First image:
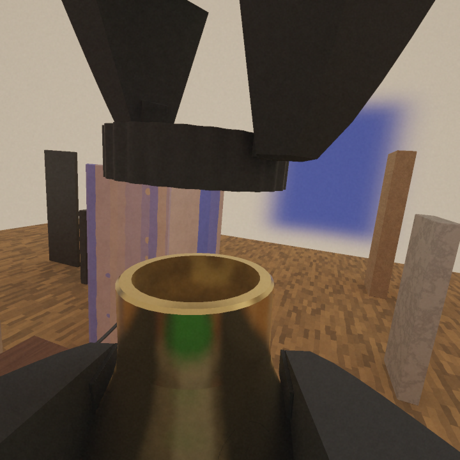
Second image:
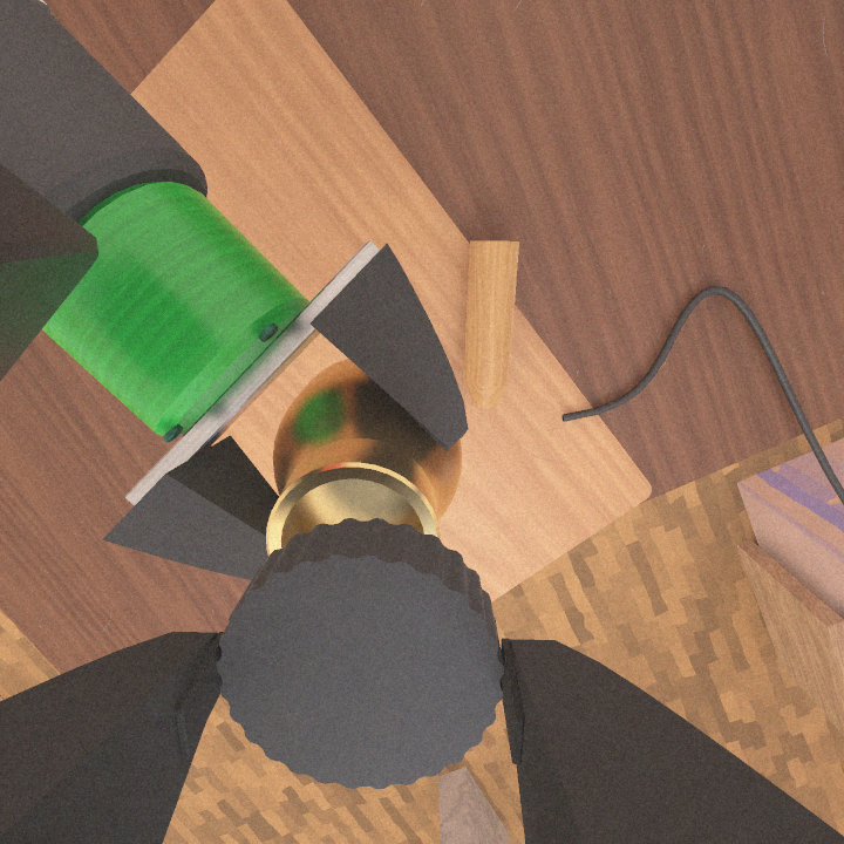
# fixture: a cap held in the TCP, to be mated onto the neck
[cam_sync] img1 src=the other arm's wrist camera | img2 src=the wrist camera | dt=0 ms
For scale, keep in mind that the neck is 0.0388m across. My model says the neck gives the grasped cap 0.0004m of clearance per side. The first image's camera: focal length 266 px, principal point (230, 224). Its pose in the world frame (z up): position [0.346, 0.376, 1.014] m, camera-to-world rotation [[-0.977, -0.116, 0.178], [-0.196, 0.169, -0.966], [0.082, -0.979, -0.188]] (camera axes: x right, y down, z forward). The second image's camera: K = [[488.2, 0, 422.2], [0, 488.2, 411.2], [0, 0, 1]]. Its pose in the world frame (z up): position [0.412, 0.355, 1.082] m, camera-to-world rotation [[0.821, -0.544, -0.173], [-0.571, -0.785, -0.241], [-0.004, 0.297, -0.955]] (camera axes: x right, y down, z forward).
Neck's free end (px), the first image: (197, 273)
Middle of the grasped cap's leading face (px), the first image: (198, 181)
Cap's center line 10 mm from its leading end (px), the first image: (200, 141)
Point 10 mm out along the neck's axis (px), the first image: (198, 235)
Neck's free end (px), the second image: (353, 545)
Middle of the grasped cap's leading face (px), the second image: (369, 631)
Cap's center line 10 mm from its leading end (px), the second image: (360, 676)
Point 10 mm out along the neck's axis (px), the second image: (348, 571)
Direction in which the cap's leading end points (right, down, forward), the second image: [0.02, -0.27, 0.96]
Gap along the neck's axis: 23.2 mm
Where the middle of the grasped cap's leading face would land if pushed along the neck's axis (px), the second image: (375, 558)
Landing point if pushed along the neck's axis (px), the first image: (197, 265)
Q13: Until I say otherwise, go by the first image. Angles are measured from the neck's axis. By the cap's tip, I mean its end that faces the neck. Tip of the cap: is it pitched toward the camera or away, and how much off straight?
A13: Away, 2.9°
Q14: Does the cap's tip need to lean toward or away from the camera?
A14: It needs to lean toward the camera.
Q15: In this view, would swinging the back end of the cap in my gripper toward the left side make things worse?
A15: No
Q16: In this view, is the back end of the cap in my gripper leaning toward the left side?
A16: No
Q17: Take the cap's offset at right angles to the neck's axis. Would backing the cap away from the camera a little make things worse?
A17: Yes
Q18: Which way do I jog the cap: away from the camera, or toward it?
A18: toward
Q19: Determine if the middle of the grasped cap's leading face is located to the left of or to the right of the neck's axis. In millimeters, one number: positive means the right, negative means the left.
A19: -0.1
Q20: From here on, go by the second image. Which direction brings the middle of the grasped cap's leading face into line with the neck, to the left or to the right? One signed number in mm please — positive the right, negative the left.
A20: -5.3
